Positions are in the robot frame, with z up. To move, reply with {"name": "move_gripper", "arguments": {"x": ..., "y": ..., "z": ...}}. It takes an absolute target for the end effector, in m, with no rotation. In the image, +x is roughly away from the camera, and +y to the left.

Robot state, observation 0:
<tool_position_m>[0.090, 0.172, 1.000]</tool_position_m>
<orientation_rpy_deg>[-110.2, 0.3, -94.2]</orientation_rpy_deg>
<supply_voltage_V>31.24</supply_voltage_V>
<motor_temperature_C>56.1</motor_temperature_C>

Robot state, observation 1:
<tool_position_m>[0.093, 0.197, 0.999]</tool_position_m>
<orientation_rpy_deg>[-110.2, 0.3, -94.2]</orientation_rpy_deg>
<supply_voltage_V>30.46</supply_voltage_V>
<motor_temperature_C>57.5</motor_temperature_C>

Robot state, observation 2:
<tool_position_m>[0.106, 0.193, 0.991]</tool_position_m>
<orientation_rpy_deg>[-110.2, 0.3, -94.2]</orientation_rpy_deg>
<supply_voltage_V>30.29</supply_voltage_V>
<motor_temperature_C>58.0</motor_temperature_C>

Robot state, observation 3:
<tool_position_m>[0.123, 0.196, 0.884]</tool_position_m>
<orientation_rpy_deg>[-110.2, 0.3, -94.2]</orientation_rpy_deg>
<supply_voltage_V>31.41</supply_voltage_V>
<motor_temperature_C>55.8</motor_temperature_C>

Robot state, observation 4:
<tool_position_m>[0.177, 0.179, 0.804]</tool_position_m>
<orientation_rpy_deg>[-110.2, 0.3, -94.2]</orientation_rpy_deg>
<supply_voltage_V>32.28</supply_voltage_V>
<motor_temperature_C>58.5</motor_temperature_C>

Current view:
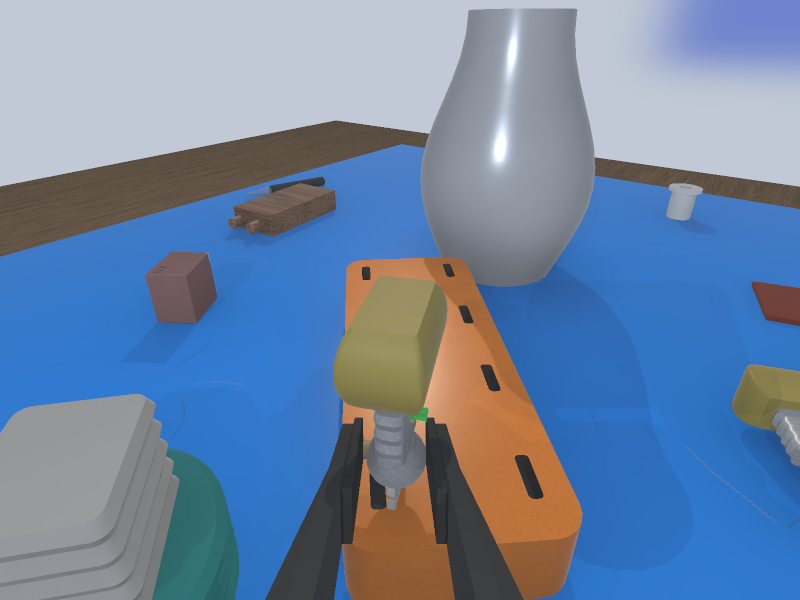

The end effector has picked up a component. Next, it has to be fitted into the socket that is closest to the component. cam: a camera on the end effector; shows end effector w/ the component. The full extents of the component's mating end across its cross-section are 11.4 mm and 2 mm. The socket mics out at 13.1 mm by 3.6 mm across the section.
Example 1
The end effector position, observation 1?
[0.093, 0.197, 0.999]
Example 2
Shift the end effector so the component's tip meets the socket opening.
{"name": "move_gripper", "arguments": {"x": 0.179, "y": 0.183, "z": 0.804}}
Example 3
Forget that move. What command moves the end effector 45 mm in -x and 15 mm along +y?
{"name": "move_gripper", "arguments": {"x": 0.132, "y": 0.194, "z": 0.804}}
